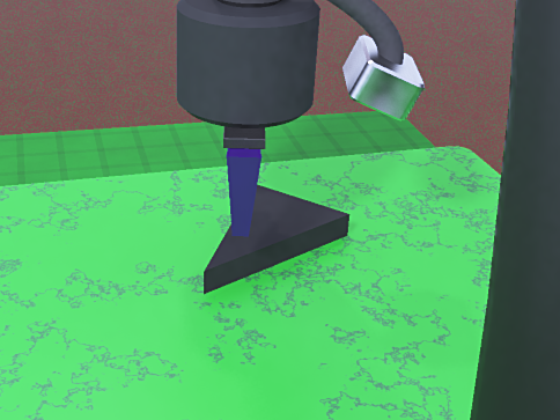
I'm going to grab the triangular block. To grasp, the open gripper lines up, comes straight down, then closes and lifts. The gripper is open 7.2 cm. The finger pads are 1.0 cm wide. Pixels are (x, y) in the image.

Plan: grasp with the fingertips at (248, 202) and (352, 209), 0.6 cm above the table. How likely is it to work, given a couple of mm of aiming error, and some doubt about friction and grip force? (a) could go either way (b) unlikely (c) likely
a
